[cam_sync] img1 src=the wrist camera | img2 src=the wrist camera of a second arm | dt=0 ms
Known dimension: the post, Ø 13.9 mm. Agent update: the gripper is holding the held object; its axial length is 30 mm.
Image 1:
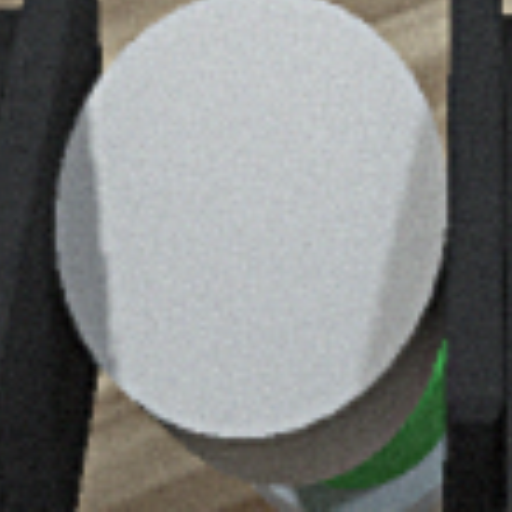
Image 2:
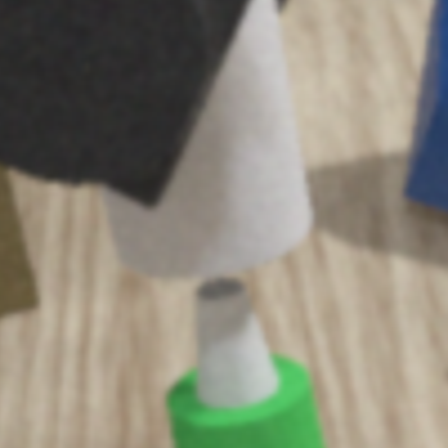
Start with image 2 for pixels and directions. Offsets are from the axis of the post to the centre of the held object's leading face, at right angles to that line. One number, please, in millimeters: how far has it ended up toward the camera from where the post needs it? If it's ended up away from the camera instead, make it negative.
-1.6 mm

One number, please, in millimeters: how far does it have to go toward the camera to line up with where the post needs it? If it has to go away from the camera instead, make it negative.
+1.6 mm

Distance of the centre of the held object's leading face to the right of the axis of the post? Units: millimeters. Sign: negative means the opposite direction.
0.4
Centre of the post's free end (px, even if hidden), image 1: (326, 299)
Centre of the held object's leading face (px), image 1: (289, 293)
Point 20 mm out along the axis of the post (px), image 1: (295, 243)
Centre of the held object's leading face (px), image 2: (214, 235)
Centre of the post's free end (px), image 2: (219, 288)
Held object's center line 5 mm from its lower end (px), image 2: (203, 181)
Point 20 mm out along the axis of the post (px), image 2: (176, 62)
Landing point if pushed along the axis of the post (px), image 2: (222, 279)
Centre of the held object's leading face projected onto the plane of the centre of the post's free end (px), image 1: (296, 304)

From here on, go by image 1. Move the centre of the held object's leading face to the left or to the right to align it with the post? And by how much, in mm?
Right, 1.6 mm

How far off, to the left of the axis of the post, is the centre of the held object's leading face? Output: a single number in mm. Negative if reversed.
1.6
